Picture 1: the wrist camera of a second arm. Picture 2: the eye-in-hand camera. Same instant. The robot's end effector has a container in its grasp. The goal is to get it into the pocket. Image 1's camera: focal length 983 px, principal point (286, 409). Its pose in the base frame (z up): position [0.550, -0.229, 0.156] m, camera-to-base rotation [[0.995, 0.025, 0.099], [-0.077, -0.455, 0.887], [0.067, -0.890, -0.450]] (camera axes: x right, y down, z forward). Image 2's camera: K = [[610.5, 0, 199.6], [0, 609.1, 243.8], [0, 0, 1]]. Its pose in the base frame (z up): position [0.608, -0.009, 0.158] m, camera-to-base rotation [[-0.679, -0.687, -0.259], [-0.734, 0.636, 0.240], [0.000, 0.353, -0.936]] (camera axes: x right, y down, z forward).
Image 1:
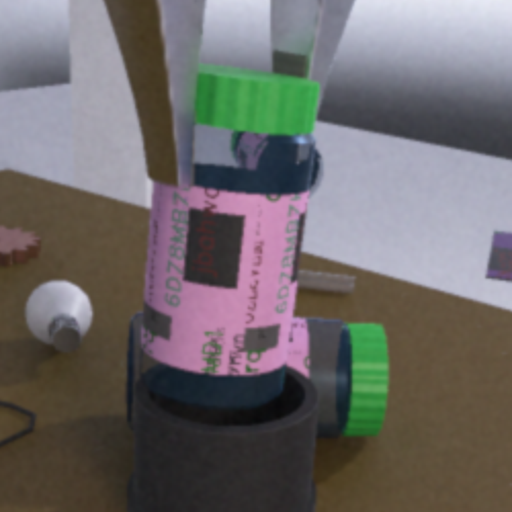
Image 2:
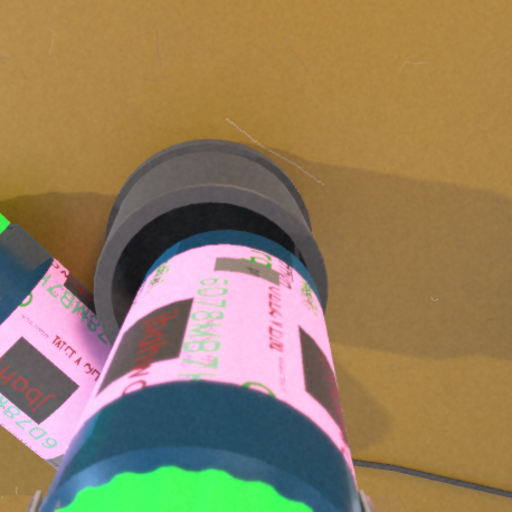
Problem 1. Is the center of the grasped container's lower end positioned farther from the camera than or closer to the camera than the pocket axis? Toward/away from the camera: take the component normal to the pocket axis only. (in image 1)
closer

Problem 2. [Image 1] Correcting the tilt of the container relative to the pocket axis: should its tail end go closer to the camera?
yes

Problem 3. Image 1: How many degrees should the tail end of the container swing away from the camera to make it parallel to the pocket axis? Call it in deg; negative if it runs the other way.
-4

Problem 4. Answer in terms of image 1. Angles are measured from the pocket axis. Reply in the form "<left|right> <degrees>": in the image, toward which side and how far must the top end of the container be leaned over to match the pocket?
left 4
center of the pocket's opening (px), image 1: (227, 389)
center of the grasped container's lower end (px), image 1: (210, 384)
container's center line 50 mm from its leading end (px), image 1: (228, 213)
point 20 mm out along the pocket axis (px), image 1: (229, 326)
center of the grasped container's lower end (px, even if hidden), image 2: (228, 312)
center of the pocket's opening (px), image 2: (210, 297)
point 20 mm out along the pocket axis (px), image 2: (212, 340)
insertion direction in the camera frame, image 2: [0.00, -0.35, 0.94]
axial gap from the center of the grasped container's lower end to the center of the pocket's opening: 0.20 cm
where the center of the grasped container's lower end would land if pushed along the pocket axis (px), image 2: (228, 308)
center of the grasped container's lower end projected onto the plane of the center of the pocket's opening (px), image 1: (210, 390)
